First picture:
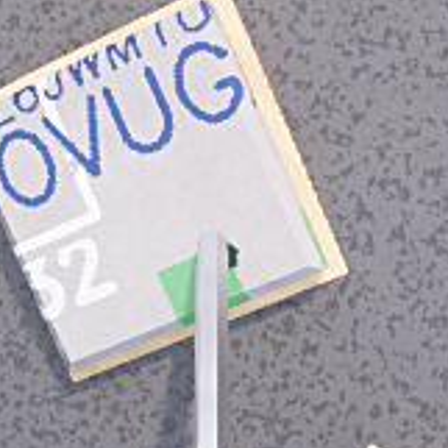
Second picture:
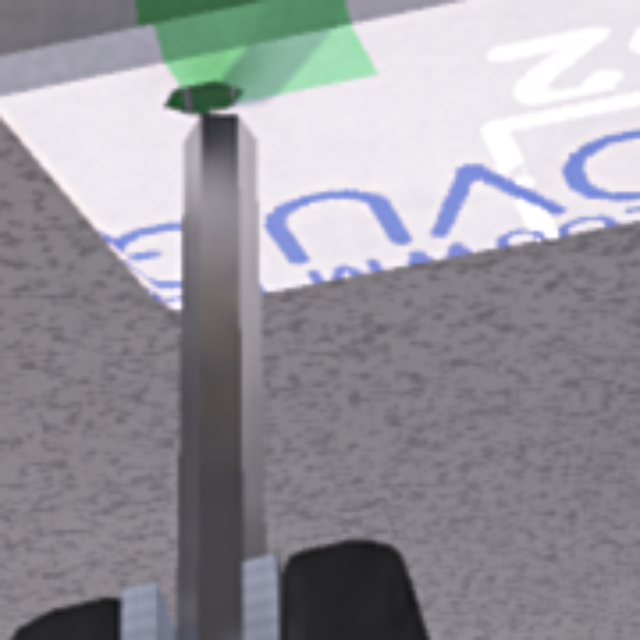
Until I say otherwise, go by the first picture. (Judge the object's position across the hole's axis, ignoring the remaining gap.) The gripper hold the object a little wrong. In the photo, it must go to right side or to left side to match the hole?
Right side

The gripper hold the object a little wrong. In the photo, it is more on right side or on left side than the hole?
Left side

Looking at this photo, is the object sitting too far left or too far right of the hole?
It's sitting too far left.

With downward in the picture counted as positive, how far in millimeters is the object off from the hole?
-2.7 mm

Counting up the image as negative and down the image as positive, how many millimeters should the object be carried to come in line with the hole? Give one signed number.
+2.7 mm

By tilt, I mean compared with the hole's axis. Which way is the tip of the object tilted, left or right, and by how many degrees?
Left, 10 degrees

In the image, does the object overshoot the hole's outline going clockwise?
Yes.

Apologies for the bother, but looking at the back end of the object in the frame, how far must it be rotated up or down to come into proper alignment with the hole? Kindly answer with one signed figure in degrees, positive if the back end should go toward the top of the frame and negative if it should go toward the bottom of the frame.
+31°
